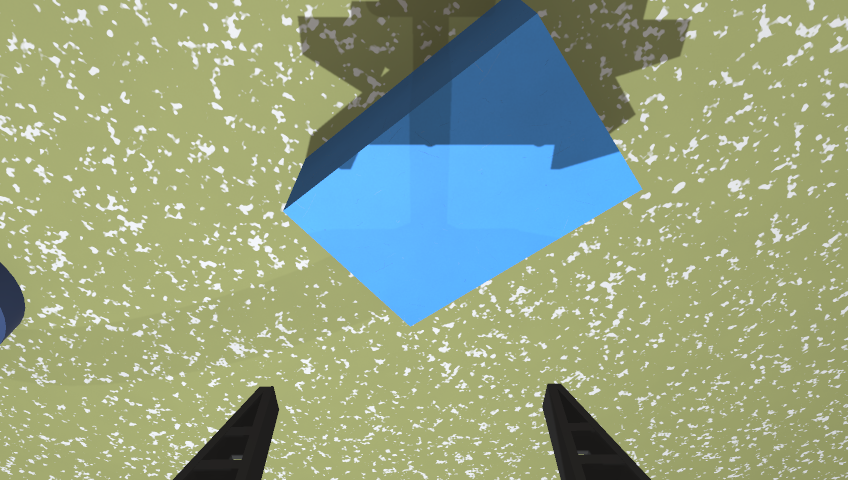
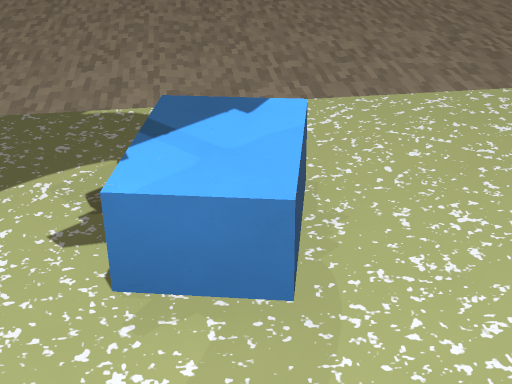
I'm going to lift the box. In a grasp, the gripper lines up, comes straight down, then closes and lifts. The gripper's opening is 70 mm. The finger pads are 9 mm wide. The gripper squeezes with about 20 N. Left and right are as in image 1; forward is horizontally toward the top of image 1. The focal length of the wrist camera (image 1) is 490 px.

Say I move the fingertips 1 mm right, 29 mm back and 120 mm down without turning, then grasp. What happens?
A finger hits the box on the way in.
